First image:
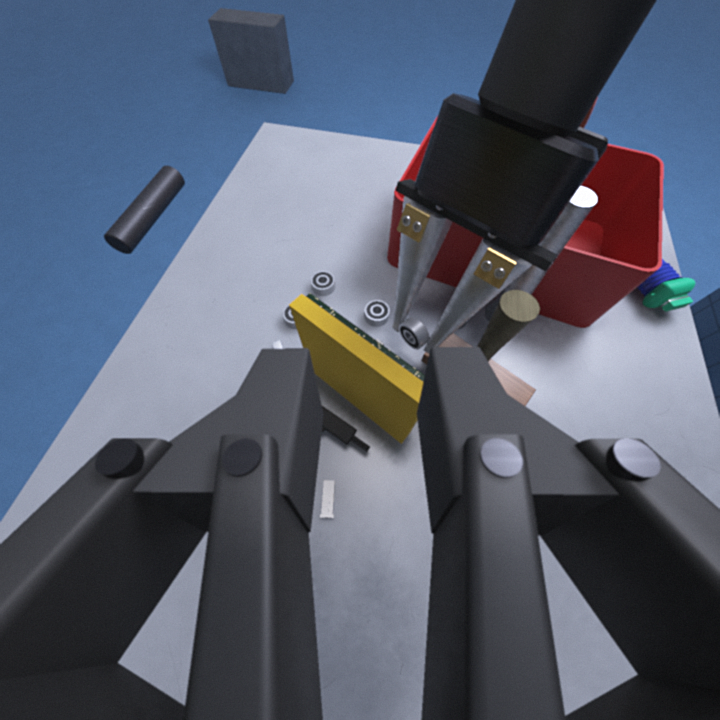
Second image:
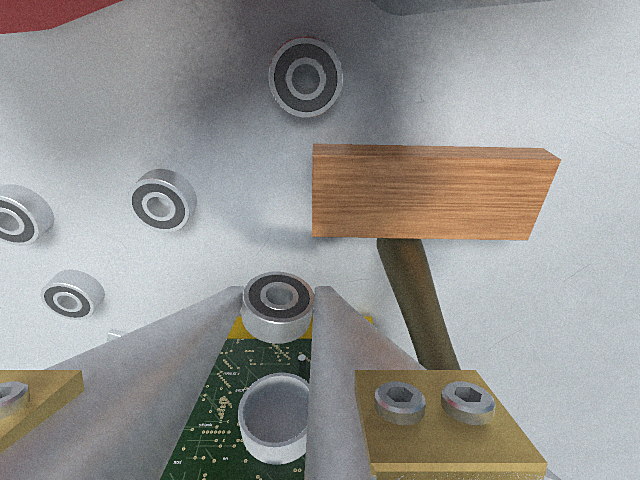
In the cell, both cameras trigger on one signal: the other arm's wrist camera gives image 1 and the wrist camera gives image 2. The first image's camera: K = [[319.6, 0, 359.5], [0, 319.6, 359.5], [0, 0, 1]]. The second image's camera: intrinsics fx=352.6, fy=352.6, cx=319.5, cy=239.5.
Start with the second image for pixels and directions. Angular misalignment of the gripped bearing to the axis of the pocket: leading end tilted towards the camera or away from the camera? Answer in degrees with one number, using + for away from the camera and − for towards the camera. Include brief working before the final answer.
If it were straight, the gripped bearing would be seen about 45° from end-on
It's seen about 42° from end-on
Its back end leans 45 - 42 = 3° towards the camera, so its leading end points away from the camera
So: 3

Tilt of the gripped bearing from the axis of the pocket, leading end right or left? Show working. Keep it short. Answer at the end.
Leading end at (276, 315)
10 mm back along its center line: (279, 295)
If it were straight, that would be at (274, 294)
The difference has a component of 4.7 px right
At about 2.98 px/mm, that's 4.7 / 2.98 = 1.6 mm
Its back end leans asin(1.6 / 10) = 9° that way, so its leading end points left
So: Left

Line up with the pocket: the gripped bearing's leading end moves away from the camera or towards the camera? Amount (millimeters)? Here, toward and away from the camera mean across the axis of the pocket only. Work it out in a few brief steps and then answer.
The second image: leading end at (276, 315), pocket at (278, 406)
The first image: leading end at (409, 337), pocket at (386, 355)
Let g be the gap along the axis, d the offset away from the second image's camera, and s the offset to the right in the second image
s ≈ 2.7 mm
In the second image it looks 29.3 mm out along the axis: 0.53 g + 0.85 d - 0.02 s = 29.3
In the first image it looks 22.2 mm out along the axis: 0.91 g - 0.4 d + 0.03 s = 22.2
Solving: g = 31.0 mm, d = 15.2 mm
So: Towards, 15.2 mm
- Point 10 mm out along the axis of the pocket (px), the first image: (395, 345)
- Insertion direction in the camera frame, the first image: [-0.64, 0.68, -0.34]
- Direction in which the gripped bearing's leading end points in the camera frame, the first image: [-0.76, 0.59, -0.26]
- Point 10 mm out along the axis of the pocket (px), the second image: (276, 390)
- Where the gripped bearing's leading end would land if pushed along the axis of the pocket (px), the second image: (281, 370)
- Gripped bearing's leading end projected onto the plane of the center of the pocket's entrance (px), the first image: (384, 364)
